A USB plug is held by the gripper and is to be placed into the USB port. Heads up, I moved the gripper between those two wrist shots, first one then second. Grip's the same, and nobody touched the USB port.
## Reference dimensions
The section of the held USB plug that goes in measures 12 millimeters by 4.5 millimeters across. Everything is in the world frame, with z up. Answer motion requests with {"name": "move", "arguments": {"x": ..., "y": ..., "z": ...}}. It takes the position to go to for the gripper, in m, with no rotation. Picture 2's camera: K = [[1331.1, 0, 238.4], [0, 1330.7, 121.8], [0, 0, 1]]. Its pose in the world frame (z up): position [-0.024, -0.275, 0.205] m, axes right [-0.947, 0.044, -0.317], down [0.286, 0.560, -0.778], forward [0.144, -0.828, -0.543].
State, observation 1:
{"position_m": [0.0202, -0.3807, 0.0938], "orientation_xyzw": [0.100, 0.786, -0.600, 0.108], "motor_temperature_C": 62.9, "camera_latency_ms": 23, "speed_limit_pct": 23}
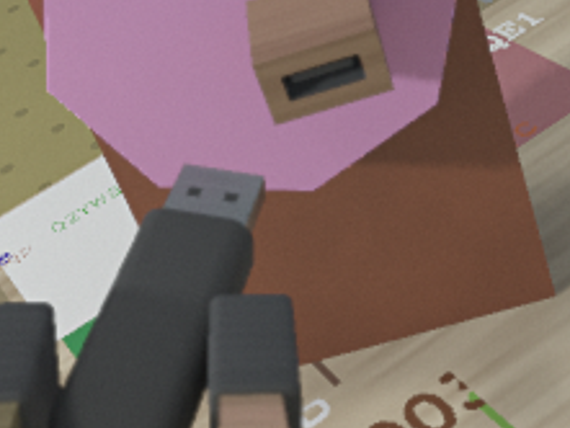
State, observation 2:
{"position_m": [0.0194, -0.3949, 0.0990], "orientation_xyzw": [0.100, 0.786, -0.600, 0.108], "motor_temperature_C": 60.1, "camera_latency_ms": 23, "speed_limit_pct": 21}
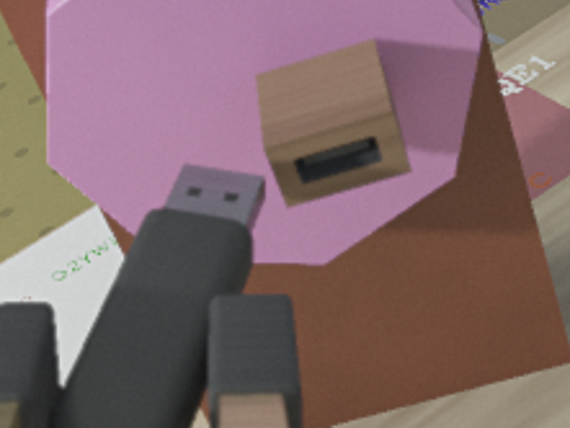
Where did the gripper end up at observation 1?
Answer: [0.0202, -0.3807, 0.0938]
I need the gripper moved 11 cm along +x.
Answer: {"name": "move", "arguments": {"x": 0.1294, "y": -0.3949, "z": 0.0990}}
